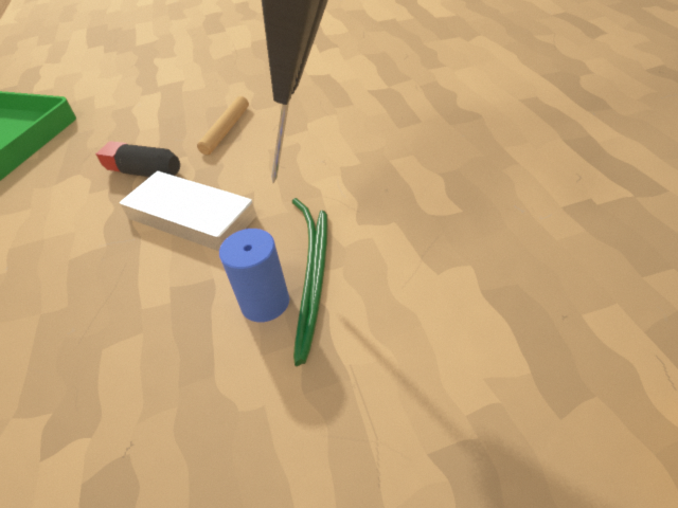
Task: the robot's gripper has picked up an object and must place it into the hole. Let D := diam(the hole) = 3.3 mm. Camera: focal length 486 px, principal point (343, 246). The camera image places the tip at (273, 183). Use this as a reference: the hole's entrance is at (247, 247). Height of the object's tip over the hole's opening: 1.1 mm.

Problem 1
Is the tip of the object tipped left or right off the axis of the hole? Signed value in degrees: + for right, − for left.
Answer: -17
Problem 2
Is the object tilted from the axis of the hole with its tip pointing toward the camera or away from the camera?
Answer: away
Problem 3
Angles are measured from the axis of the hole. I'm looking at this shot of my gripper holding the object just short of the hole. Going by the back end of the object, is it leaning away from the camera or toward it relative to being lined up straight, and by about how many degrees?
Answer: Toward the camera, 7°
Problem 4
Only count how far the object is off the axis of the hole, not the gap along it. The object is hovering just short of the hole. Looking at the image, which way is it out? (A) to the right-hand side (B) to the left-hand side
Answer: A
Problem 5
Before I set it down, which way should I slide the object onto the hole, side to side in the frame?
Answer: Left
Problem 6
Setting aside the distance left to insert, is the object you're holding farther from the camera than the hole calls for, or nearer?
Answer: Farther
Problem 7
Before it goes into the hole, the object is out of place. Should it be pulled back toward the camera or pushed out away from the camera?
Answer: Pulled back
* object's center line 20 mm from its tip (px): (278, 149)
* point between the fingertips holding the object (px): (286, 94)
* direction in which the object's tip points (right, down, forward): [-0.22, 0.67, 0.71]
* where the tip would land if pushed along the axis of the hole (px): (273, 185)
